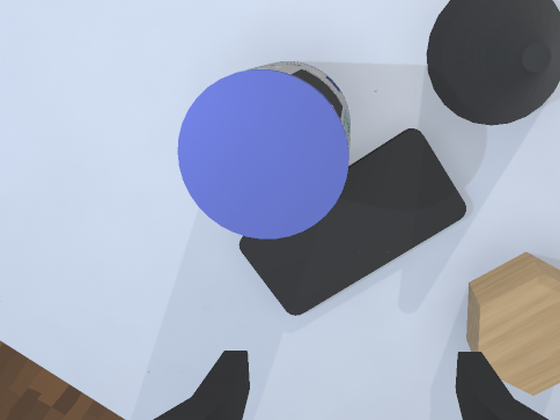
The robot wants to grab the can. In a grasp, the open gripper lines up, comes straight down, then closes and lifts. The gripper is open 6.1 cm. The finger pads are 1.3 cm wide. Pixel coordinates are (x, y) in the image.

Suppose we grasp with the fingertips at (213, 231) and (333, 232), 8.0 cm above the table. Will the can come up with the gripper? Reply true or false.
false
